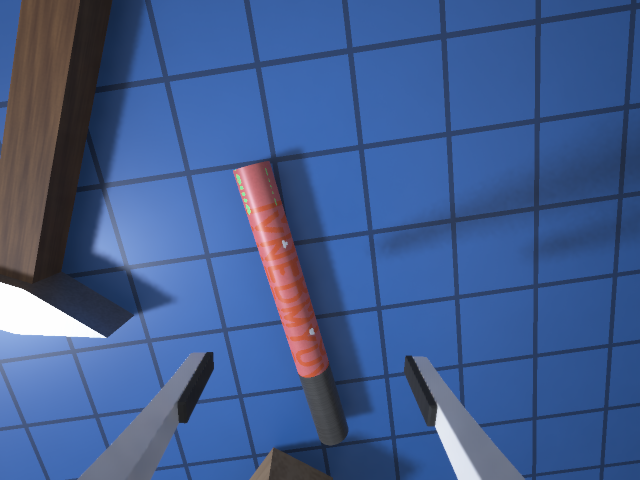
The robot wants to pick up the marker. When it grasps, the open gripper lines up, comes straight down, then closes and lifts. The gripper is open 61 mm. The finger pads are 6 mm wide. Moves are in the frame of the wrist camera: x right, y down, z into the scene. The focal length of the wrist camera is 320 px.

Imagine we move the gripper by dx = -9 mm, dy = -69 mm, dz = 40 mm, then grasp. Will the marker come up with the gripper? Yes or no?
Yes

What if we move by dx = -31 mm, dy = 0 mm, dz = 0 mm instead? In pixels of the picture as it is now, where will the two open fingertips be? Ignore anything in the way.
[115, 359] and [306, 363]

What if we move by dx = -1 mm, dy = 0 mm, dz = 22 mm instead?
[229, 338] and [386, 341]

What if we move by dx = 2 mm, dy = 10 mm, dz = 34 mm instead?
[245, 354] and [387, 356]

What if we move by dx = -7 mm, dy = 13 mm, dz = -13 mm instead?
[172, 422] and [390, 425]

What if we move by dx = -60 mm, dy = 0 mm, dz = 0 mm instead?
[25, 359] and [217, 363]

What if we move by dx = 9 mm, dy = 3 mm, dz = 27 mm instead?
[259, 342] and [409, 345]

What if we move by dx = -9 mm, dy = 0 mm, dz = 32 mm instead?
[218, 331] and [363, 334]
